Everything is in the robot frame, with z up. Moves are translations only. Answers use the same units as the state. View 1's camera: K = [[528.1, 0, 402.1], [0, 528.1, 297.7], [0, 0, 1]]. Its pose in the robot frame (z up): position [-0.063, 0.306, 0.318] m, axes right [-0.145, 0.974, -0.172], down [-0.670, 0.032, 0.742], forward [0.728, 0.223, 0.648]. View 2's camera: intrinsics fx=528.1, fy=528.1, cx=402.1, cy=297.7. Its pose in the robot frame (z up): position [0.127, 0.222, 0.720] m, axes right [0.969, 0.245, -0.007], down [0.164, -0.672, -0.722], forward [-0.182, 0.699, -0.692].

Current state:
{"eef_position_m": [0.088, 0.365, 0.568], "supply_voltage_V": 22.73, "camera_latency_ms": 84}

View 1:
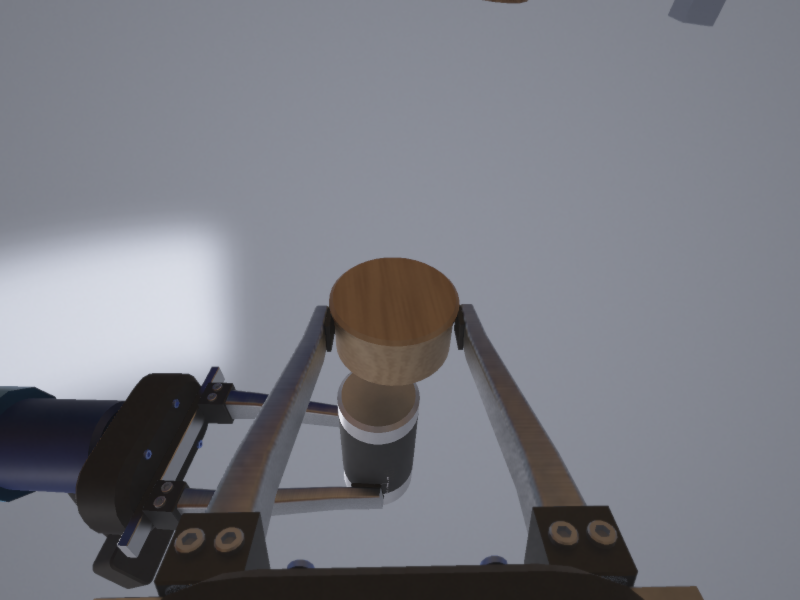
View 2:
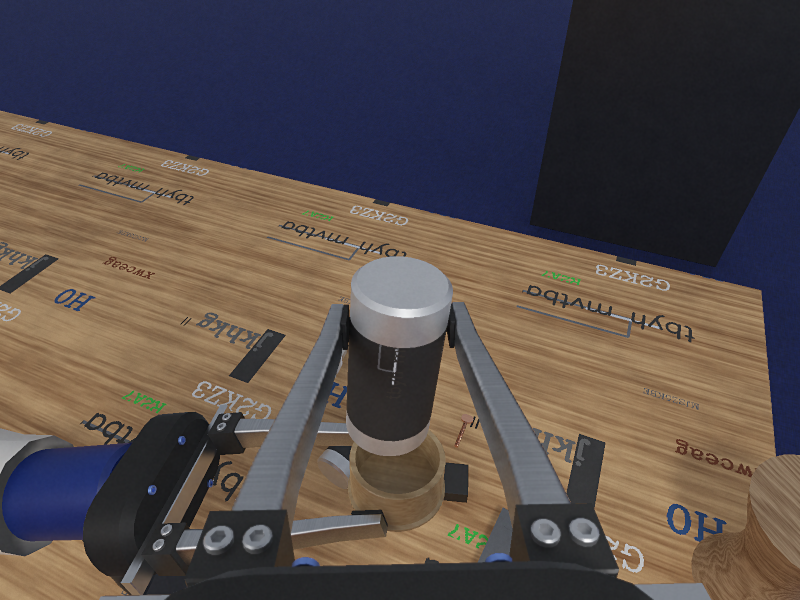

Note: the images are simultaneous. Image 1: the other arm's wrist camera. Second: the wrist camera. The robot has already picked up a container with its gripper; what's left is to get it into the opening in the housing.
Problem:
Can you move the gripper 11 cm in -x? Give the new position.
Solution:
[-0.022, 0.365, 0.568]
